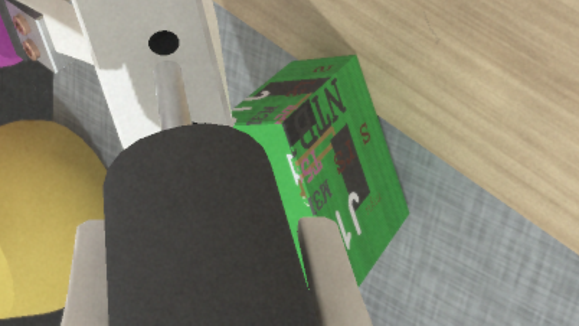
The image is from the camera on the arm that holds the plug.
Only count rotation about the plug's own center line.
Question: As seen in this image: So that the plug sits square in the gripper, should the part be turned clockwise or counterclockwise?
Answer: Clockwise

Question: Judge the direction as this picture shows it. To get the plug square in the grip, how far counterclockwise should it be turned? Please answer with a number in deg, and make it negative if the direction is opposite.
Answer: -13.6

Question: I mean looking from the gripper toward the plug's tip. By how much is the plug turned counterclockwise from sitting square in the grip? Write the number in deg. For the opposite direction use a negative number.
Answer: 13.6
